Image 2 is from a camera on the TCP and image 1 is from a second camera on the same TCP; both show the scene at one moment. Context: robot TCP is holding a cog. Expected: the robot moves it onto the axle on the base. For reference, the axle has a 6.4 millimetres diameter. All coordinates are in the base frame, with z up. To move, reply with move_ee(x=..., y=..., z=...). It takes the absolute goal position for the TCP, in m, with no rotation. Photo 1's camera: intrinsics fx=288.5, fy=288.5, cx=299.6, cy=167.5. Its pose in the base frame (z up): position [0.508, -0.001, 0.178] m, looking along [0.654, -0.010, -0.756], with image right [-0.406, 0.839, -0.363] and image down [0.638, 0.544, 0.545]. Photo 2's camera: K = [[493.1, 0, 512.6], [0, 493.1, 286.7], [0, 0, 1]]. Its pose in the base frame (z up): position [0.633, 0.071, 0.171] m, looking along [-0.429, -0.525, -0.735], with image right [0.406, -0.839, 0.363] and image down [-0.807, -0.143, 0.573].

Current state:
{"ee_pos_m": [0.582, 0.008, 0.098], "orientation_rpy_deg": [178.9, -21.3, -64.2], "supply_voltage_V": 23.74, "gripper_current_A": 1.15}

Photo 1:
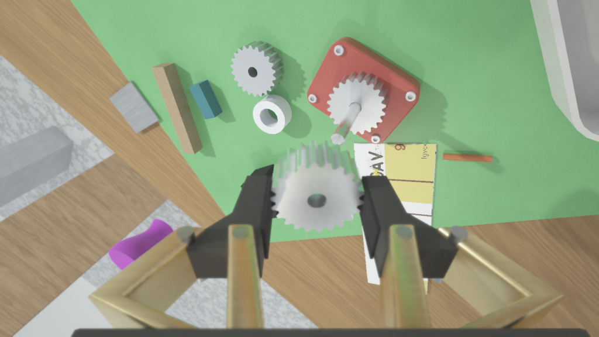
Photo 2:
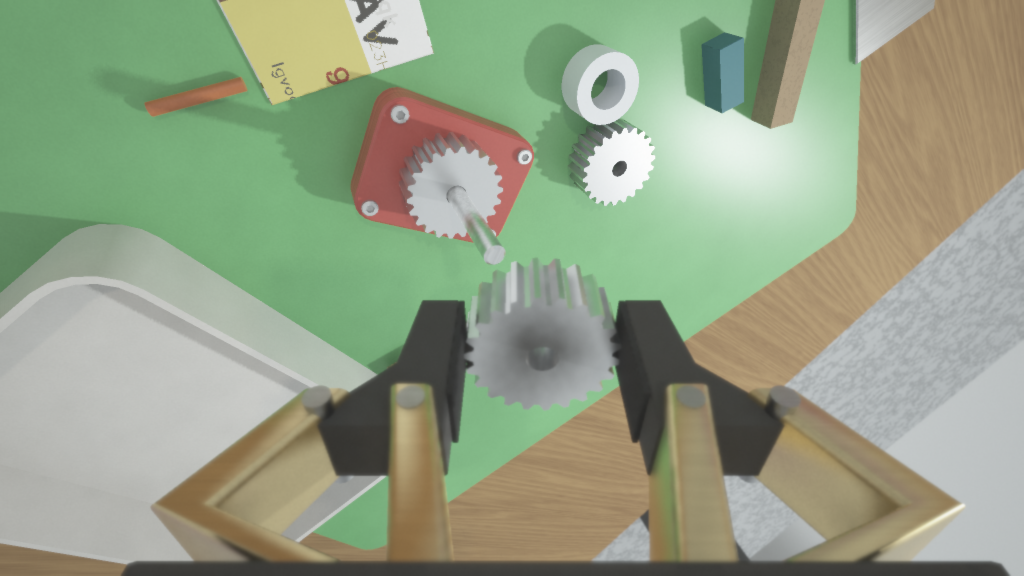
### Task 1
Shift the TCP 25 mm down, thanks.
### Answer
move_ee(x=0.582, y=0.008, z=0.073)
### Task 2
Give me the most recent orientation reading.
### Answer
[178.9, -21.3, -64.2]
